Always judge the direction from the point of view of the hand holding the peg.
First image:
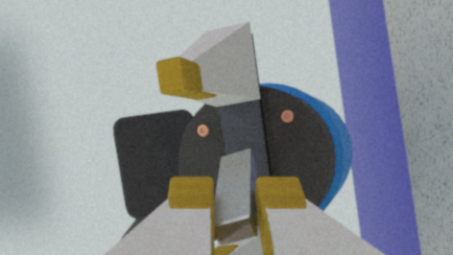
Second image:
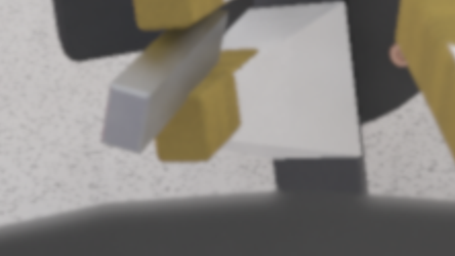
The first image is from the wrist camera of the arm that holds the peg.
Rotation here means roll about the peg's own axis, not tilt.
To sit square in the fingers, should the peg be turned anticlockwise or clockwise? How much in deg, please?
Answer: Clockwise, 20 degrees
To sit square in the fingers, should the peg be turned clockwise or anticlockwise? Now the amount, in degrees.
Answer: Clockwise, 20 degrees
